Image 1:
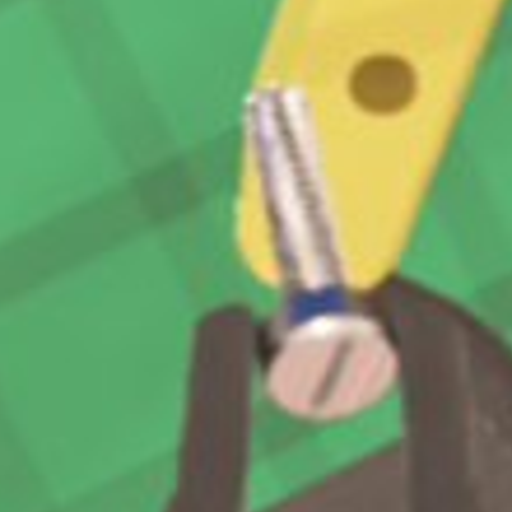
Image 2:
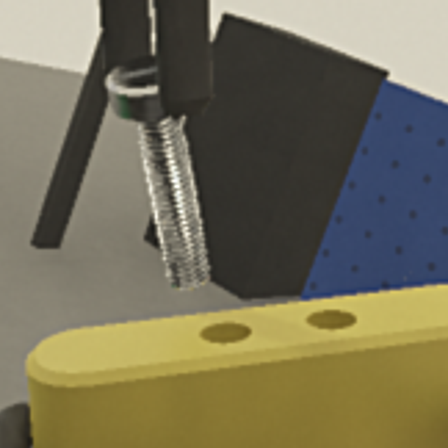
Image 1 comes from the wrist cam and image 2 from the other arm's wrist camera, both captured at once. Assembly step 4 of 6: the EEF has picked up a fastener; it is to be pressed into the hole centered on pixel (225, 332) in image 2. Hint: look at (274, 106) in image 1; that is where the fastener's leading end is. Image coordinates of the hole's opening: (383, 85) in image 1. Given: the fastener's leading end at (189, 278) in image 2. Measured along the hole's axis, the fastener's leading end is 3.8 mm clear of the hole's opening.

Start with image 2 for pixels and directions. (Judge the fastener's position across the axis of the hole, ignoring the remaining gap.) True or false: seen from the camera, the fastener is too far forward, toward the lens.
False
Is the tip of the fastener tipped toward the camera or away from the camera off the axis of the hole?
away
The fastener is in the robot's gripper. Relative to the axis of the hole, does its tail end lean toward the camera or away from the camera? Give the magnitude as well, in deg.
15° toward
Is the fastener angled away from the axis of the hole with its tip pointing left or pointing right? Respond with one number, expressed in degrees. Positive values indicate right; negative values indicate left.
+6
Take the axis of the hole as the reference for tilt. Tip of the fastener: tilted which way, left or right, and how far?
6° to the right
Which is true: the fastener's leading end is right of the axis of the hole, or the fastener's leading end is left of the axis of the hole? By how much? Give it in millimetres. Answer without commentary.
3.9 mm left
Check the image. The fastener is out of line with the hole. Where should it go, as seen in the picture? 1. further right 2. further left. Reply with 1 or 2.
1
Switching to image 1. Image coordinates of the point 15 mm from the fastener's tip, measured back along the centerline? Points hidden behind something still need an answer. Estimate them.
(304, 244)
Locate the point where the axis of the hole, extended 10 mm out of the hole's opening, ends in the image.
(386, 148)
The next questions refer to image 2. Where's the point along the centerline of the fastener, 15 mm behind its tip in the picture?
(168, 168)
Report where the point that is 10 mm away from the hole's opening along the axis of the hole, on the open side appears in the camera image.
(222, 247)
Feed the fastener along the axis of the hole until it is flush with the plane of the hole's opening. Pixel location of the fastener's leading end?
(190, 308)
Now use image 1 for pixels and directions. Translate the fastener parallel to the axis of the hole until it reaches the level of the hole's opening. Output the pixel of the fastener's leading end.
(276, 82)
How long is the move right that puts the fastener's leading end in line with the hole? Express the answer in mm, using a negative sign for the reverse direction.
+8.6
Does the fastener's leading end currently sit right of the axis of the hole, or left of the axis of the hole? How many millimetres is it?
8.6 mm left
